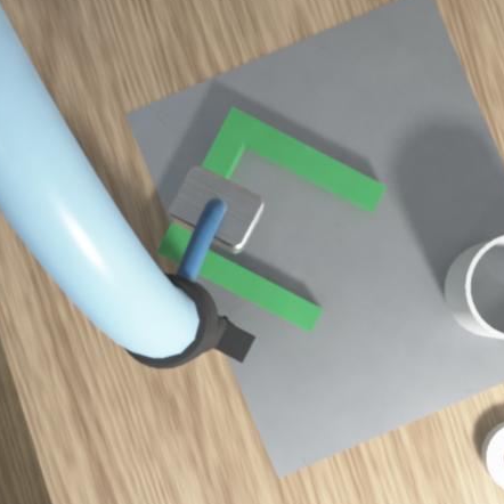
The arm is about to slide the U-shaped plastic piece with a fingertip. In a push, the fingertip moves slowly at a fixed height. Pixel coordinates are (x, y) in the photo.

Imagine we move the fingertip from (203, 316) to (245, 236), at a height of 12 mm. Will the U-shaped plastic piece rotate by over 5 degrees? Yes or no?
No

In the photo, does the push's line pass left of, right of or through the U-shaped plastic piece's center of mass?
Through it

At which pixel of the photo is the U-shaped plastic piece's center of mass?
(256, 212)

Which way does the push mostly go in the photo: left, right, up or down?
up
